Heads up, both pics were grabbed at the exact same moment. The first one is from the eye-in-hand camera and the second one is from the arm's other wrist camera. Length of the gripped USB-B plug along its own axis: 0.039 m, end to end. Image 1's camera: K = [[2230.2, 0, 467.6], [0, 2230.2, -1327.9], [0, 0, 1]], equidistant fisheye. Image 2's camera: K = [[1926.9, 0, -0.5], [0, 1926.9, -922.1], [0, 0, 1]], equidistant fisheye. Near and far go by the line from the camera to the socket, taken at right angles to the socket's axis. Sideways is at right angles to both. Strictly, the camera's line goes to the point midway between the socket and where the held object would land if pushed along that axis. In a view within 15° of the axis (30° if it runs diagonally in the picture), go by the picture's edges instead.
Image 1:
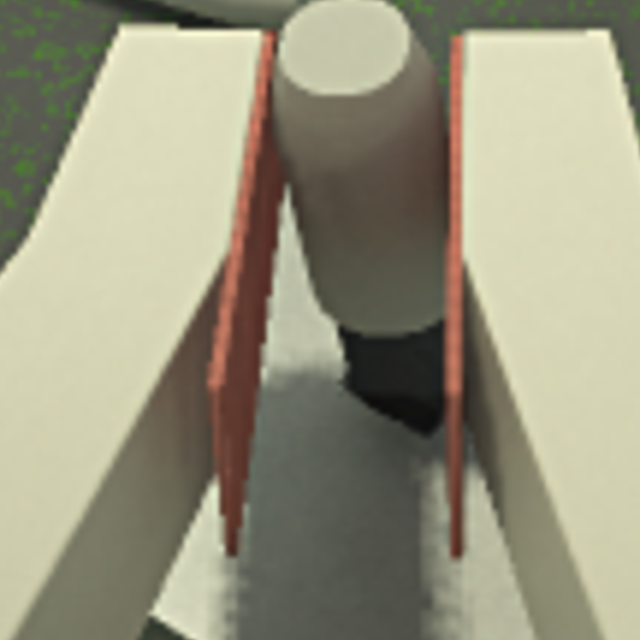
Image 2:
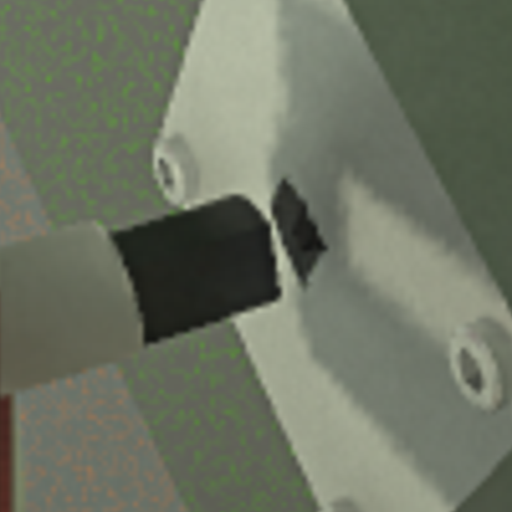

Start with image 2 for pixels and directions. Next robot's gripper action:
Swing the gripped USB-B plug's back end 5° closer to the camera, pivoting on its leading end. Twist it 33° clockwise, as seen from its back end. Then slide it straight in.
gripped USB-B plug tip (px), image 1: (409, 357)
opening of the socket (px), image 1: (410, 376)
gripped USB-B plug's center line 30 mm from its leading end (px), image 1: (361, 129)
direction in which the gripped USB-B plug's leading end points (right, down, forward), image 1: [0.09, 0.97, 0.25]
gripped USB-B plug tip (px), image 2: (259, 239)
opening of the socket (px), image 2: (295, 228)
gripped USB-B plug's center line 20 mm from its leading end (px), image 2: (21, 315)
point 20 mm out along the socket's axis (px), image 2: (61, 297)
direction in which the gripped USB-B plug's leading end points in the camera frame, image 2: [0.95, -0.17, 0.27]
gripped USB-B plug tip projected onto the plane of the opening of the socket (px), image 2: (295, 228)
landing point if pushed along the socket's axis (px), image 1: (410, 376)
